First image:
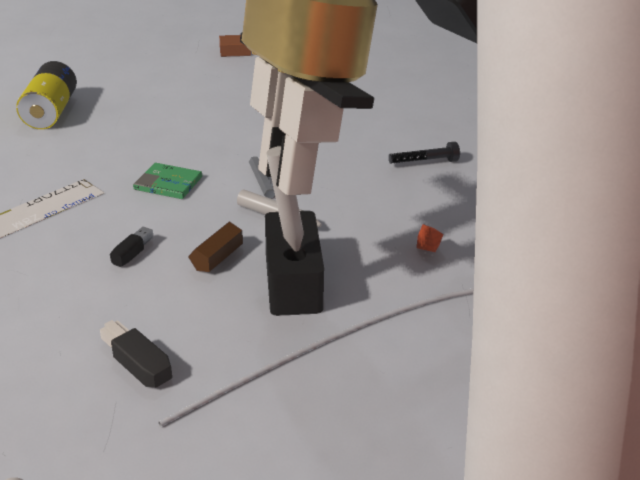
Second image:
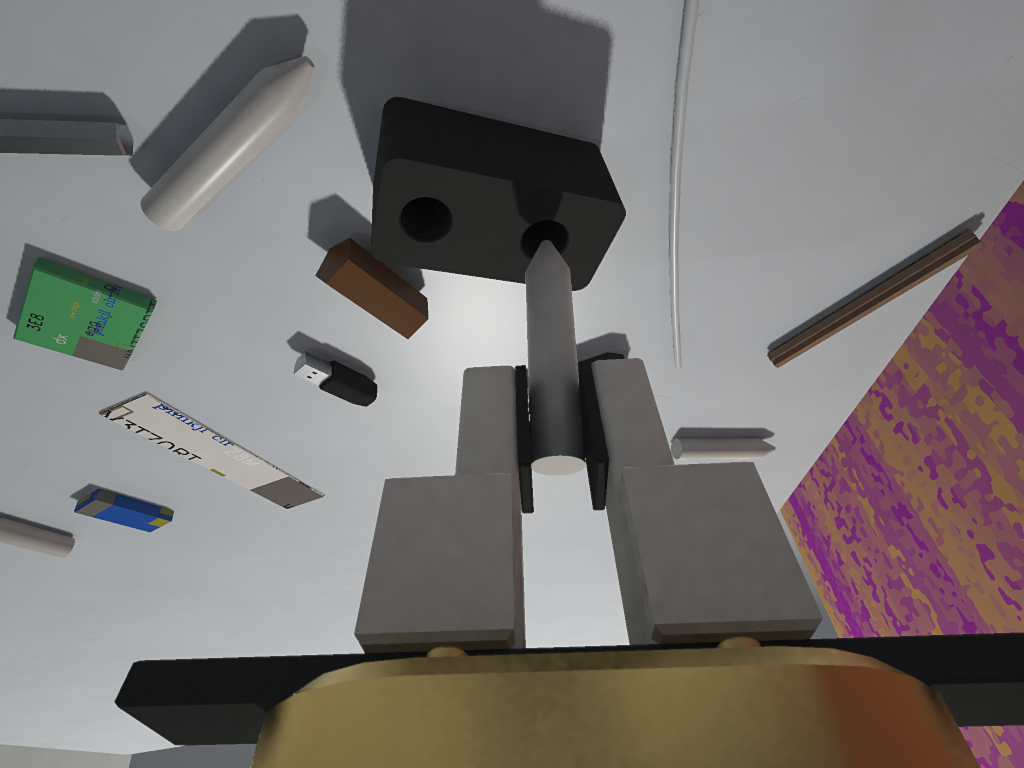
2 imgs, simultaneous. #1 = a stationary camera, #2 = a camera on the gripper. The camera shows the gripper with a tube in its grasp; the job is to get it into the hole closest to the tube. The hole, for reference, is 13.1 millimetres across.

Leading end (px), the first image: x=296, y=249
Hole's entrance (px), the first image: x=295, y=253
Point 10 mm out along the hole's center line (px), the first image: x=295, y=239
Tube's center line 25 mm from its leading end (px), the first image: x=289, y=213
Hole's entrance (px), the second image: x=544, y=241
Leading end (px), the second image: x=546, y=243
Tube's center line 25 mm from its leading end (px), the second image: x=550, y=318
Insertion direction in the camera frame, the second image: [-0.12, -0.79, 0.60]
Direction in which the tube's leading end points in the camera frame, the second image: [0.00, -0.87, 0.50]
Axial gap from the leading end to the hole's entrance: 2.5 mm
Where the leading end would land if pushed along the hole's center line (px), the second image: x=544, y=238
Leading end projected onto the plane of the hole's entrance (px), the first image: x=296, y=253

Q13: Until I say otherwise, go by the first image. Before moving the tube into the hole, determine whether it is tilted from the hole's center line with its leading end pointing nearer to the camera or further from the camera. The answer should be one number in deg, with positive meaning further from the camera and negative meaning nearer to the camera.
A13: -3.9

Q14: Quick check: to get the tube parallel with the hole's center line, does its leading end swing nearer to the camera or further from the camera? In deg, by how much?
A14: 3.9° further

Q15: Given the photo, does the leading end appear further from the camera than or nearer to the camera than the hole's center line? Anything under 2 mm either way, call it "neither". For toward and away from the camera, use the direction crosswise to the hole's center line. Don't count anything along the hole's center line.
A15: neither

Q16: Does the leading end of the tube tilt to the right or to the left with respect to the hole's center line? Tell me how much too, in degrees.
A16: 9.6° right

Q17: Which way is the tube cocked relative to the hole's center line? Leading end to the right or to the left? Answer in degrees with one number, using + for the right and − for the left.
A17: 9.6

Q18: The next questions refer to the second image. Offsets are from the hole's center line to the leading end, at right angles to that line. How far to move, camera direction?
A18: 1.0 mm away from the camera.

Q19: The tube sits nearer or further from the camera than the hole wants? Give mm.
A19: Nearer, 1.0 mm.
